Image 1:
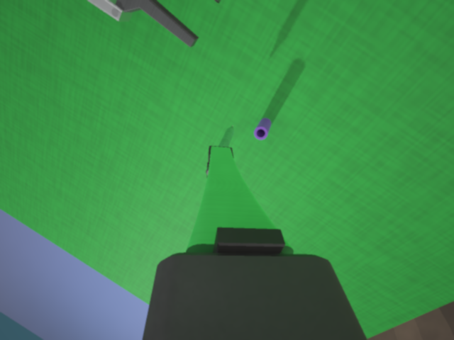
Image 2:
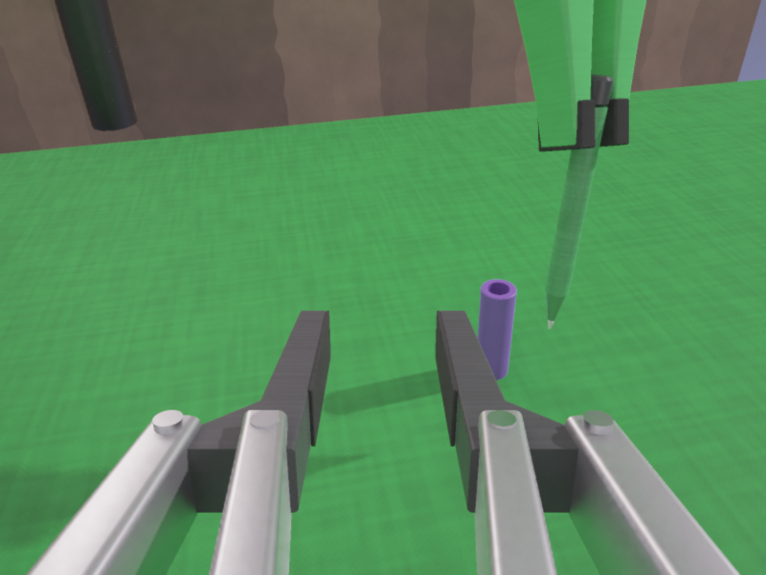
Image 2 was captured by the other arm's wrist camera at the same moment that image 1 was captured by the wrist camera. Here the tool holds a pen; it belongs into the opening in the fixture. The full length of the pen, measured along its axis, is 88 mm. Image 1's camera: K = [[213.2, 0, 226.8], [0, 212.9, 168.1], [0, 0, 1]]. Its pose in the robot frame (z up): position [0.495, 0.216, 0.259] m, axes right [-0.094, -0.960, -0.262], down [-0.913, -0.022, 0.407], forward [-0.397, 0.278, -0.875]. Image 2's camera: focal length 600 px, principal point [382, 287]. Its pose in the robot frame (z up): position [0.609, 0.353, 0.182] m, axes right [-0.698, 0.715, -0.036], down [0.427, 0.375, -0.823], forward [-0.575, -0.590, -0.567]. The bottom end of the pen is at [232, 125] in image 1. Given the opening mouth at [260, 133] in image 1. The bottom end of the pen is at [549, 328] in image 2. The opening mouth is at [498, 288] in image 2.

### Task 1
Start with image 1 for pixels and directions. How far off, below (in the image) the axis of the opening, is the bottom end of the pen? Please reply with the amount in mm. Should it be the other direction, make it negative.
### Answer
-6.3
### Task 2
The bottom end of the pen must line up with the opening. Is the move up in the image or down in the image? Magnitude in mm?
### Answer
Down, 6.3 mm
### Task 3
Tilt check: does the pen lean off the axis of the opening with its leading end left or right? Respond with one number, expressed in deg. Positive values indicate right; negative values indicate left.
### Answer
-3
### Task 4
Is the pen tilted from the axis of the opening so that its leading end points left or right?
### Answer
Left
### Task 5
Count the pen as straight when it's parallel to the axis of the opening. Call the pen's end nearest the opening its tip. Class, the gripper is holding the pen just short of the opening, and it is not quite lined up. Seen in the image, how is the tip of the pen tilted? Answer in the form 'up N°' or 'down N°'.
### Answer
up 10°
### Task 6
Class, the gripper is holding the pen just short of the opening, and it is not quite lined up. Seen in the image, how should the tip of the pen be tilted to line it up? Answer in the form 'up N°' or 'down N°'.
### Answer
down 10°
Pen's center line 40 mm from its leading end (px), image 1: [224, 143]
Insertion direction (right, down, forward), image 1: [0.26, -0.41, 0.87]
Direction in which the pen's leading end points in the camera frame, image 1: [0.20, -0.56, 0.81]
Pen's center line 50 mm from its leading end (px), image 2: [575, 196]
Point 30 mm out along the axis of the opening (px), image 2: [504, 222]
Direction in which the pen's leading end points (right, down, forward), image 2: [-0.05, 0.90, 0.43]
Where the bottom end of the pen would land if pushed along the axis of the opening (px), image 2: [549, 328]
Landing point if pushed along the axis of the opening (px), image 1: [232, 125]
